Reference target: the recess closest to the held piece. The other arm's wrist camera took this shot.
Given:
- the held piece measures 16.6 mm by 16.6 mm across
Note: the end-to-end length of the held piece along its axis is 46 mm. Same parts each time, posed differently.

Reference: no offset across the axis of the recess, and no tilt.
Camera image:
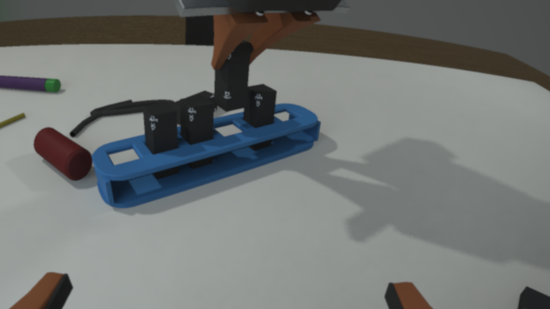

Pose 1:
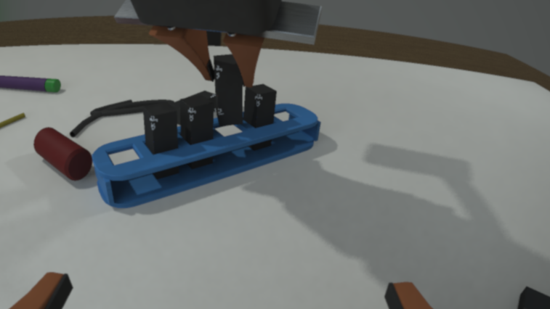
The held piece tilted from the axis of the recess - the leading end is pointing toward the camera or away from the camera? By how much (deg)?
away, 7 degrees
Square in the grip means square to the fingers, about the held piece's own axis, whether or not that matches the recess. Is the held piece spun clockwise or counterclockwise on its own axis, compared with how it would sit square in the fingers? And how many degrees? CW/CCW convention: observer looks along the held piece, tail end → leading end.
counterclockwise, 28 degrees
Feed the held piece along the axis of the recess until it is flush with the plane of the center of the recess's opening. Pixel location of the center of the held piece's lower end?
(229, 127)
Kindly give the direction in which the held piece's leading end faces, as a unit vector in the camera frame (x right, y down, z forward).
[-0.01, 0.83, 0.56]

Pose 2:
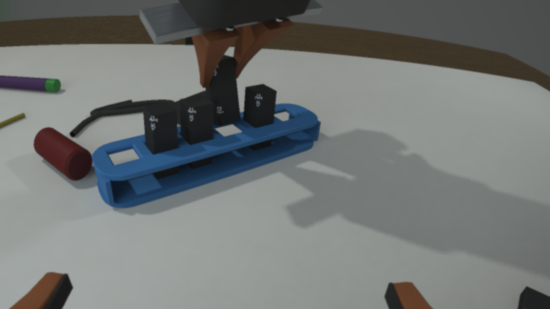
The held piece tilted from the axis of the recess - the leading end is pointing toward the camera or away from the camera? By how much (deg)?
toward, 3 degrees
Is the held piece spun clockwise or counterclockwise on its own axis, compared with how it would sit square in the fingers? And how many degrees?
0 degrees
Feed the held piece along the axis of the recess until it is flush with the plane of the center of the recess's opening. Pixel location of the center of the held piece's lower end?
(224, 124)
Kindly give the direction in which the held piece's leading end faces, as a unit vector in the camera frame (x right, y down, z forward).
[0.08, 0.90, 0.42]

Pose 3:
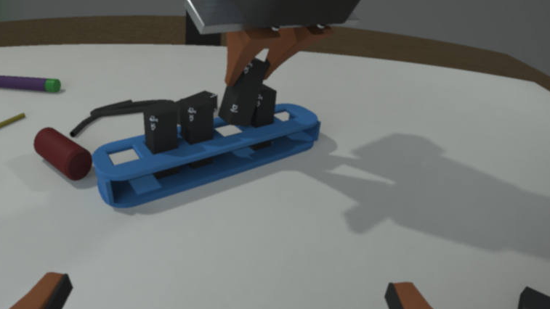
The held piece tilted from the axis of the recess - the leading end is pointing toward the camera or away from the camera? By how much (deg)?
toward, 9 degrees
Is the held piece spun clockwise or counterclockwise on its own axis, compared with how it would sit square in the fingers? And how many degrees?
clockwise, 2 degrees
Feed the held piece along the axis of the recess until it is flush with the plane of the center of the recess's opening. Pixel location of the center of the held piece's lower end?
(232, 129)
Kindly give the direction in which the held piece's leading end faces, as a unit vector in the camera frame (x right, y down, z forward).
[-0.30, 0.91, 0.29]

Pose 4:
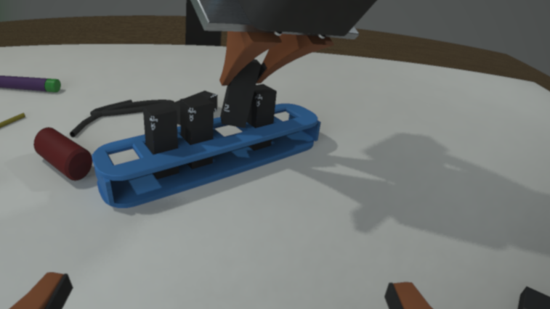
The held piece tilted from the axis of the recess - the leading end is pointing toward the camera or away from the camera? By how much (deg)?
toward, 7 degrees
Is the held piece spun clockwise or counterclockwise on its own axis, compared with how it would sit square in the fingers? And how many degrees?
clockwise, 28 degrees
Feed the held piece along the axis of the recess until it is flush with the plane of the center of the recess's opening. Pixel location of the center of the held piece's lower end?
(231, 128)
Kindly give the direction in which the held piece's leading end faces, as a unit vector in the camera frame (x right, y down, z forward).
[-0.24, 0.92, 0.32]

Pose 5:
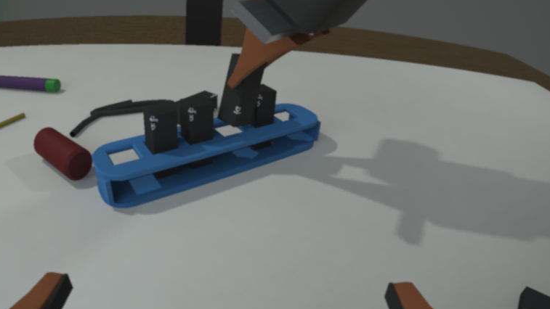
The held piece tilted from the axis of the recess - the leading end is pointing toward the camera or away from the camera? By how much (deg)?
toward, 7 degrees
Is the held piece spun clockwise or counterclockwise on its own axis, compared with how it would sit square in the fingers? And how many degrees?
clockwise, 13 degrees
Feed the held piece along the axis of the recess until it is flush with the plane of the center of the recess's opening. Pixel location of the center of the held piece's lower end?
(233, 132)
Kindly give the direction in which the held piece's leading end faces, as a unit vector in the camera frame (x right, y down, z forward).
[-0.24, 0.91, 0.33]

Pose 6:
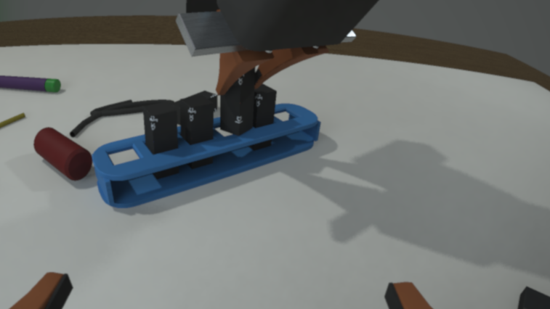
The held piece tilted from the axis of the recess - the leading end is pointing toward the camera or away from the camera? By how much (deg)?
toward, 2 degrees
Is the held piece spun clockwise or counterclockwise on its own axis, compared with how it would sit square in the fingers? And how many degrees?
counterclockwise, 21 degrees
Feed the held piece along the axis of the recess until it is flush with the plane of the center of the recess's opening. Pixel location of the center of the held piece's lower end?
(236, 129)
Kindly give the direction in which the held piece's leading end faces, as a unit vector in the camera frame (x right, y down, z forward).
[-0.05, 0.90, 0.42]

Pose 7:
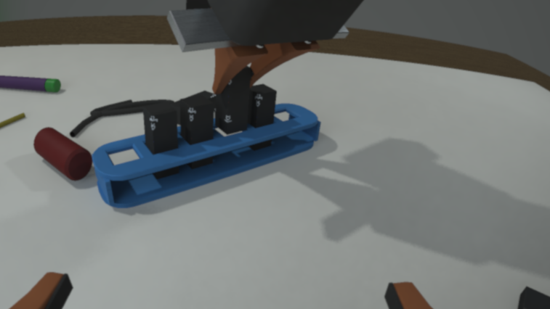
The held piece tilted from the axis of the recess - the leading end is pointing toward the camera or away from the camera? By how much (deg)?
0 degrees
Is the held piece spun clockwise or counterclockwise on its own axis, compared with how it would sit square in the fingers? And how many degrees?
0 degrees
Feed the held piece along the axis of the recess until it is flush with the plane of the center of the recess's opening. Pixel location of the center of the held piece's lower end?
(230, 128)
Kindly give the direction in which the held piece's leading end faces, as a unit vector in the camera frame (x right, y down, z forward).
[-0.08, 0.89, 0.45]
